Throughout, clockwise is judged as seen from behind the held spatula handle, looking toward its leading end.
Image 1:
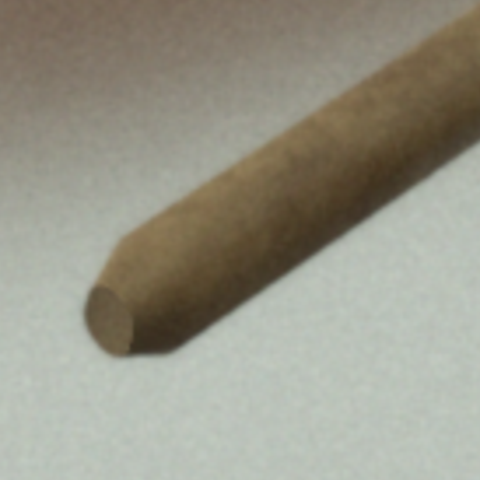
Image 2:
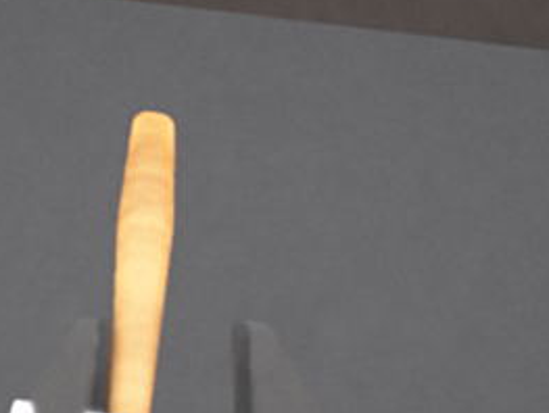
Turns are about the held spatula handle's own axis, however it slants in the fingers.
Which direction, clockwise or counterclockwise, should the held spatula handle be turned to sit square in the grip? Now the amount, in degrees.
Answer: 12 deg counterclockwise
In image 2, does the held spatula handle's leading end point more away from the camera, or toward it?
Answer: Away
